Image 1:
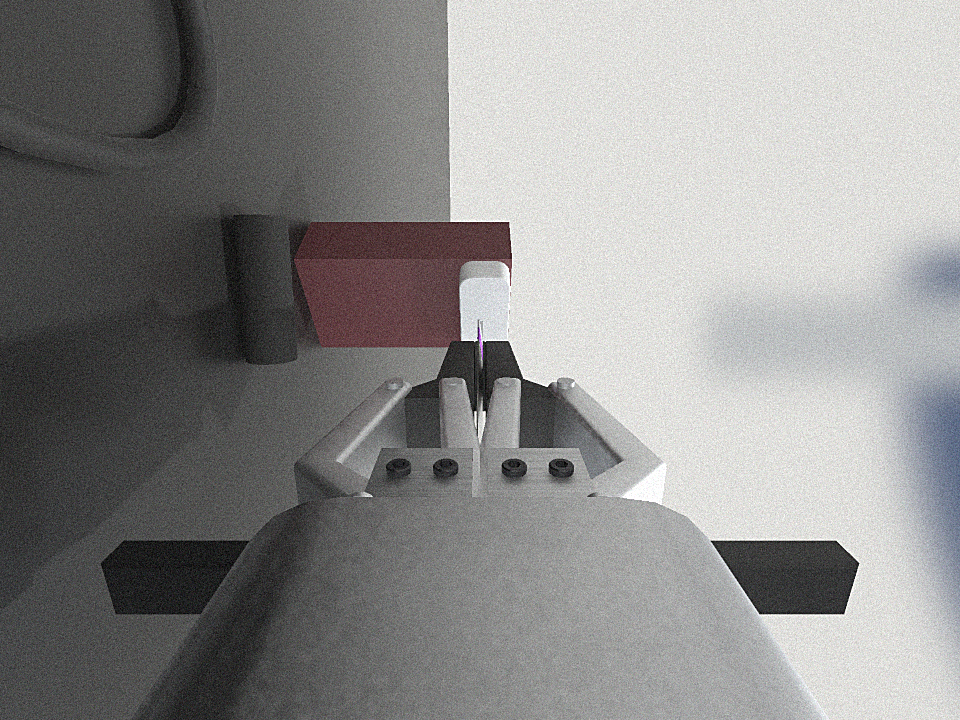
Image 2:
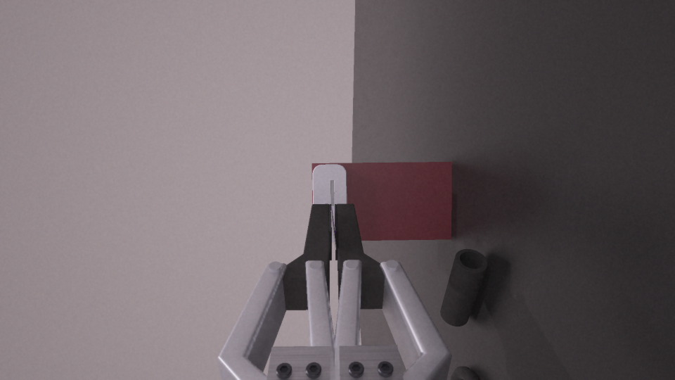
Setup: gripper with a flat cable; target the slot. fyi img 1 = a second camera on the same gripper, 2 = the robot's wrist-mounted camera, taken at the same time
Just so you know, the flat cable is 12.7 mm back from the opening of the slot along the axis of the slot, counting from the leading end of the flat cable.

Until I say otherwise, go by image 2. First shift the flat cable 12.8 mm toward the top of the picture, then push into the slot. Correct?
No. Turn the flat cable 6 degrees clockwise, as seen from its rear end. Then make that move, and push it straight in.
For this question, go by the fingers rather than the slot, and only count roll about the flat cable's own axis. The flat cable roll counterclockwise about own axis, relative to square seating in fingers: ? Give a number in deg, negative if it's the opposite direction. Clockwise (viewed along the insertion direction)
6
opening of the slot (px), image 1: (480, 334)
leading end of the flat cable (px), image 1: (480, 332)
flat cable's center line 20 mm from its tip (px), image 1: (480, 373)
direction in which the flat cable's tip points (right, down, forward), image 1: [0.01, -0.73, 0.68]
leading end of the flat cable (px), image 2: (332, 219)
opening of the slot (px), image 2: (332, 193)
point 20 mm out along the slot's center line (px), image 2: (332, 195)
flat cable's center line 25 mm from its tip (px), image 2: (333, 224)
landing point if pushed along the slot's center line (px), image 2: (332, 215)
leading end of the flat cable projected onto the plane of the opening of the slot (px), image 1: (480, 310)
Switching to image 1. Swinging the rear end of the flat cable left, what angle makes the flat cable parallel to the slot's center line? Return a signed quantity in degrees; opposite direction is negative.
0
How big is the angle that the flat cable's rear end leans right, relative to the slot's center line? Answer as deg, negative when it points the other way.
0
